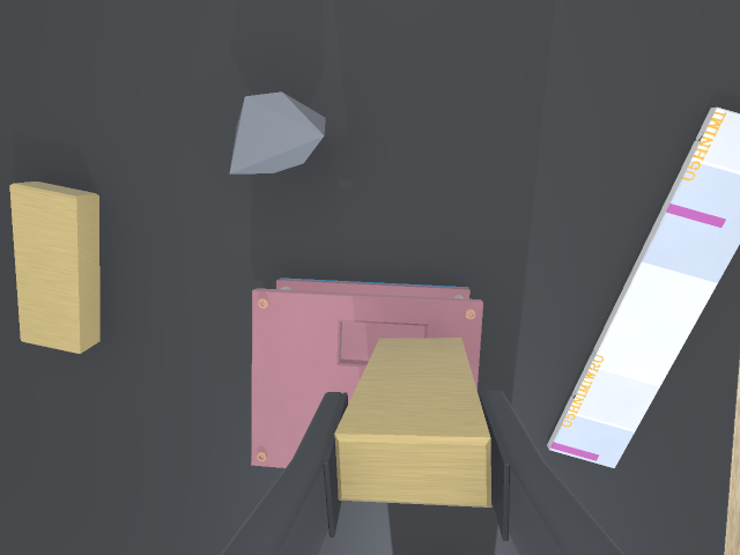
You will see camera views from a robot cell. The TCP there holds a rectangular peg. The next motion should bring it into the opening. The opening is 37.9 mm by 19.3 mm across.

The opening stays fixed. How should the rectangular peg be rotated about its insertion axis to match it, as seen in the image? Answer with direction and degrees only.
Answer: clockwise 5 degrees
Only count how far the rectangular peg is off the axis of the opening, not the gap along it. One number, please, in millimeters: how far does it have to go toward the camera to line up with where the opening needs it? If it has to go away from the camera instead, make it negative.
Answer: +3.4 mm
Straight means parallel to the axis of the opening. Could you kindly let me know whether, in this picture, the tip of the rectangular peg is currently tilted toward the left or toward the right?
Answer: The tip is tilted toward the right.
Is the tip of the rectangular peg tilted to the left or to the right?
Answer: The tip is tilted to the right.
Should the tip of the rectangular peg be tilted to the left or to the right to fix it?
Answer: The tip should be tilted to the left.
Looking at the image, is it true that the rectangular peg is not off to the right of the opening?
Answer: No
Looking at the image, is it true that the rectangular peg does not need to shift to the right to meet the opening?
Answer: Yes
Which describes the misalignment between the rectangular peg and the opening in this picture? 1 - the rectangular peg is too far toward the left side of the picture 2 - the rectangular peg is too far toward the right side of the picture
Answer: 2
